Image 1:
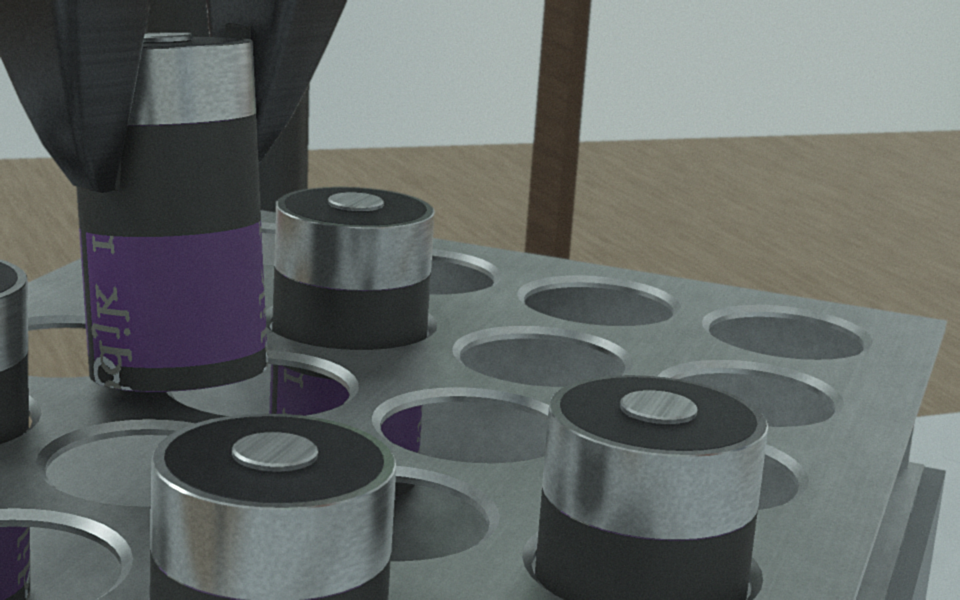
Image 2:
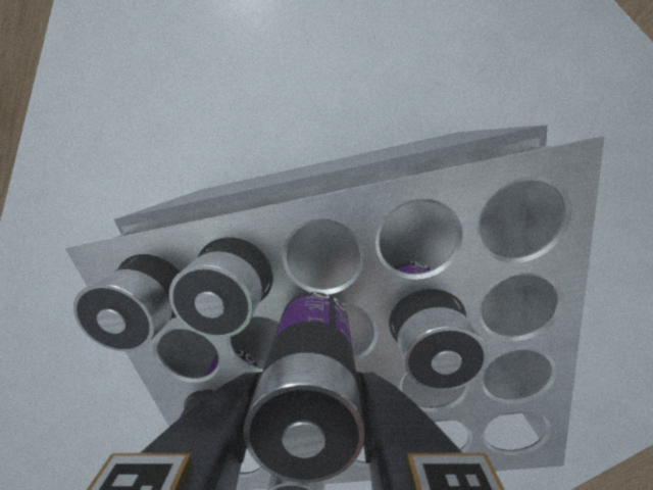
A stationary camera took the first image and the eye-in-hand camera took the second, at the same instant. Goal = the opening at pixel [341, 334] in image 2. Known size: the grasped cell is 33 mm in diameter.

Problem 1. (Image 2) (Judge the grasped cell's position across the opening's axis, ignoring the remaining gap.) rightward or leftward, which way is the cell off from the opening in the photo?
leftward
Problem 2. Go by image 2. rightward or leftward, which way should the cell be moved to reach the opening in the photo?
rightward
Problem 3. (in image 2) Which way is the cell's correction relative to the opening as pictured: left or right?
Right
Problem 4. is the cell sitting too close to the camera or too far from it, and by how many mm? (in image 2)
too close to the camera, 8.5 mm
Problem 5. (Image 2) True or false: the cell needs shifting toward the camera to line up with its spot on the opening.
False
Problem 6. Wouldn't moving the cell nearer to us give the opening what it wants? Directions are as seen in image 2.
No
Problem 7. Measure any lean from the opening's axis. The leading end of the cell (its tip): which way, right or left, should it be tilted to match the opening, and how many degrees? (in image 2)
Right, 2°
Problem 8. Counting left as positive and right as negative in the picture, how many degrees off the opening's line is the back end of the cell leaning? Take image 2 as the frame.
-2°
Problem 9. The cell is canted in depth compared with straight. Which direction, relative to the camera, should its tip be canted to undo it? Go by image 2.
Toward the camera
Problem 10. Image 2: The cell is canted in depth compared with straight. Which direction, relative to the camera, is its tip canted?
Away from the camera
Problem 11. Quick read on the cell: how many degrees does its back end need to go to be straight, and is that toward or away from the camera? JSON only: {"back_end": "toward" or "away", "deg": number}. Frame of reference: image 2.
{"back_end": "away", "deg": 8}
